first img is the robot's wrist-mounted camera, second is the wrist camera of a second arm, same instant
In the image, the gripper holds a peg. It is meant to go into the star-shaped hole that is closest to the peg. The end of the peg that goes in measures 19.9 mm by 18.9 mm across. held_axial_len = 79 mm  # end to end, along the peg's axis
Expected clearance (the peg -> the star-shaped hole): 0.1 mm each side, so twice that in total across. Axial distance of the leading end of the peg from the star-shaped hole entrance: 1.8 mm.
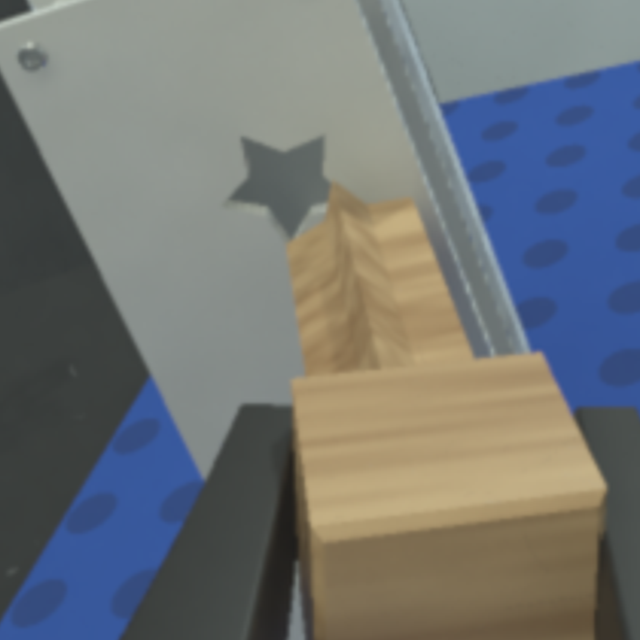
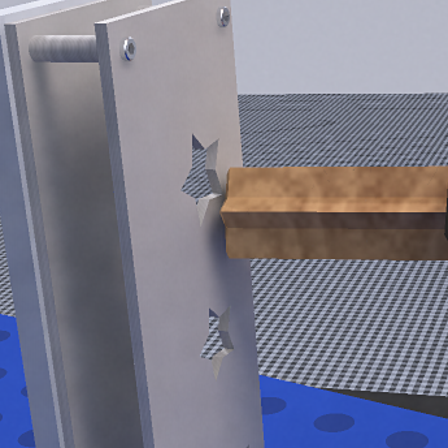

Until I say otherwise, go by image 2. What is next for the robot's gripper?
Tilt the peg's rear end 3.0 degrees down in the image and 10.9 degrees towards the camera, pivoting on its tip. Turn it 19.1 degrees counterclockwise, as seen from its rear end. Shift the peg 7.6 mm up in the image and 10.1 mm towards the camera. Then push it straight in.
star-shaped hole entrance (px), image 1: (286, 186)
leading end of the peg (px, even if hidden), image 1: (355, 236)
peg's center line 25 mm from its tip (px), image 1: (378, 323)
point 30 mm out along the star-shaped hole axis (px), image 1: (258, 300)
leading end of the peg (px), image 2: (229, 213)
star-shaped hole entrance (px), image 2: (203, 176)
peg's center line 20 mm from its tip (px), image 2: (318, 213)
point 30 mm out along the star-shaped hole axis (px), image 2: (334, 183)
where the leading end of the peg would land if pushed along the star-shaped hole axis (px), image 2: (222, 212)
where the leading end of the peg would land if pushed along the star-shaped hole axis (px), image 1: (356, 230)
